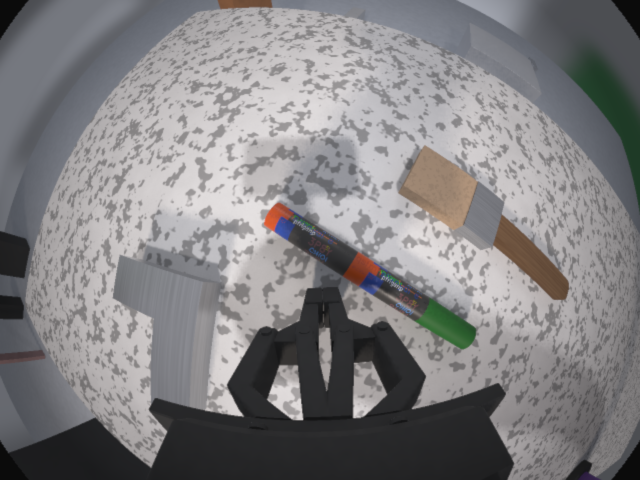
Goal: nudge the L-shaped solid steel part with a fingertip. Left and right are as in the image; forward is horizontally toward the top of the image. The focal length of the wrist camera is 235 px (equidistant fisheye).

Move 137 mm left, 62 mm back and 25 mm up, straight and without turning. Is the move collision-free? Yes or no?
No
